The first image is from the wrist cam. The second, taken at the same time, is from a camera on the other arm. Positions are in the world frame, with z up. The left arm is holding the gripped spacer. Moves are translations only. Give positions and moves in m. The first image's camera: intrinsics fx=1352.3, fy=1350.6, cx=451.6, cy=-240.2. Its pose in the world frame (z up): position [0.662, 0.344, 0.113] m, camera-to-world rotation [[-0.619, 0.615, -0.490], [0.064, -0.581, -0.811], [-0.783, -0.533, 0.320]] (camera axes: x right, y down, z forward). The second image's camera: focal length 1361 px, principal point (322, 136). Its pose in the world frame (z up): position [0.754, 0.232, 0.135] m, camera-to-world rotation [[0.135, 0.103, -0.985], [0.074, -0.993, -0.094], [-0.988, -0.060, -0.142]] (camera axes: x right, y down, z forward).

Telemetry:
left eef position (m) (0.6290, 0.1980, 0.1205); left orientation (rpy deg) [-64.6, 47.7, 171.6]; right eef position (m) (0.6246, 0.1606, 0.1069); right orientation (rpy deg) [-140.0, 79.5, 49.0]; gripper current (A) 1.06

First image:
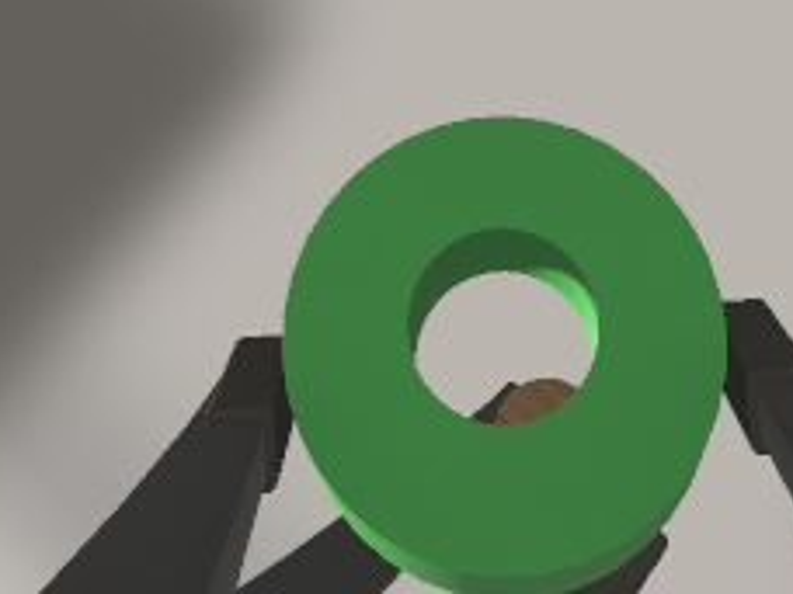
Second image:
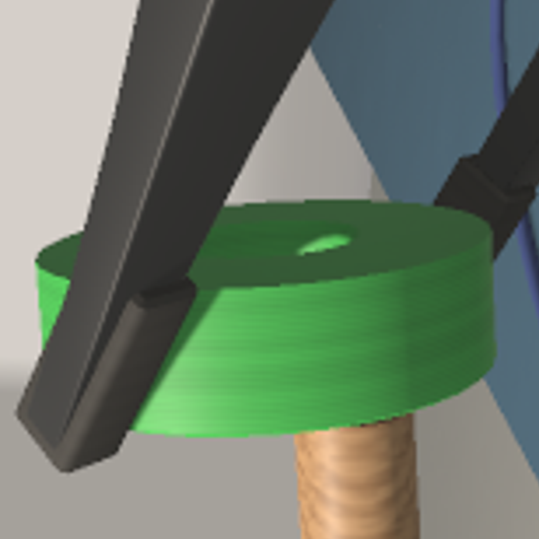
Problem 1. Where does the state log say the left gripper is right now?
(0.6290, 0.1980, 0.1205)

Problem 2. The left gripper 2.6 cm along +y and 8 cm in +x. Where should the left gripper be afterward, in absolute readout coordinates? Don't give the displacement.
(0.7090, 0.2240, 0.1205)
